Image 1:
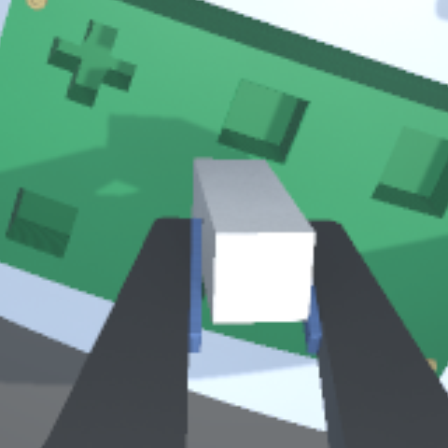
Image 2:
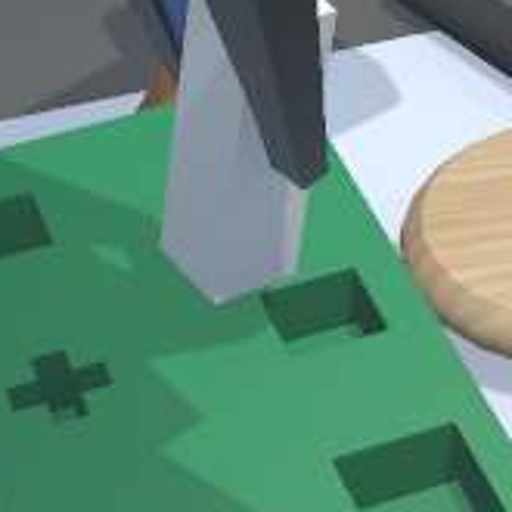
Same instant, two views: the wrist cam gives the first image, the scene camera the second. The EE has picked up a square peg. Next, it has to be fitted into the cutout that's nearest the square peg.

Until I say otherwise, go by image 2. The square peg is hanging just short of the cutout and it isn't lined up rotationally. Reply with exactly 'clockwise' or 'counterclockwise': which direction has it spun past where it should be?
counterclockwise
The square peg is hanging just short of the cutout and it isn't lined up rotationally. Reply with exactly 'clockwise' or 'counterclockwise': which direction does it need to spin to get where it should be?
clockwise
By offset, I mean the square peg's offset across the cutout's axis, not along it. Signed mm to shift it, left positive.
-13.7 mm
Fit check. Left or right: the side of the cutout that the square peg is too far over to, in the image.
Left
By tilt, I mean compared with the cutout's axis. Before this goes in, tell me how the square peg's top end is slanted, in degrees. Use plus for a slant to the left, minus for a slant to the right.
-11.0°
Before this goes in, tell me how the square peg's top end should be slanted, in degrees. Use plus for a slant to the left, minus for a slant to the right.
+11.0°
